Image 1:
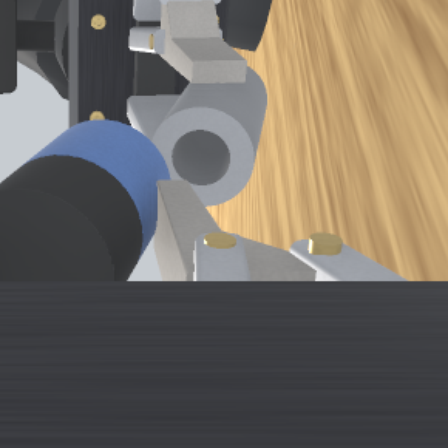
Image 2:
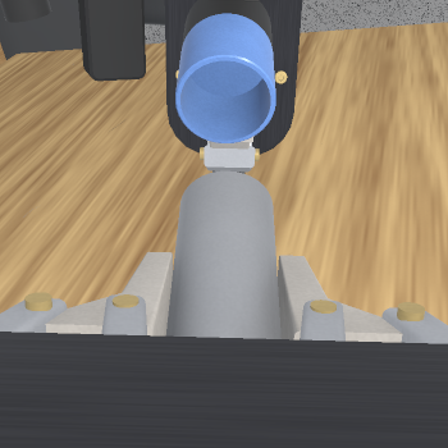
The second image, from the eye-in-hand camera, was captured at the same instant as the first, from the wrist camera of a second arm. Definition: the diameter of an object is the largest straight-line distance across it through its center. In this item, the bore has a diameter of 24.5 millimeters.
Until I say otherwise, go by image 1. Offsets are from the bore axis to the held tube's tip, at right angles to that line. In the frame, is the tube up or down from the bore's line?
It's down from the line in the frame.

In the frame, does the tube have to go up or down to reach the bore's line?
It has to go up in the frame.

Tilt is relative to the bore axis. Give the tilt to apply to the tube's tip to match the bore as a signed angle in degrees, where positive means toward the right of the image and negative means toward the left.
-2°

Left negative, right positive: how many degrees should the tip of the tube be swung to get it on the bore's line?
-2°
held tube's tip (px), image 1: (200, 158)
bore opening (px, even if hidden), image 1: (105, 183)
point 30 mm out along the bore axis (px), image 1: (141, 142)
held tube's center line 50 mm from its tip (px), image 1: (223, 106)
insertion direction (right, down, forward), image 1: [-0.33, 0.34, -0.88]
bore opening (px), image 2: (225, 102)
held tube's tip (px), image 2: (226, 208)
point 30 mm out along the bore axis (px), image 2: (223, 171)
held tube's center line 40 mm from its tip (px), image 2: (223, 328)
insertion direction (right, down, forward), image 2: [0.02, -0.72, 0.69]
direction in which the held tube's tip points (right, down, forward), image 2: [0.02, -0.70, 0.72]
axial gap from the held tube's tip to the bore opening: 26.3 mm
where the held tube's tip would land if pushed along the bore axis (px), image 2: (228, 148)
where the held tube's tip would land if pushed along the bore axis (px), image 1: (178, 197)
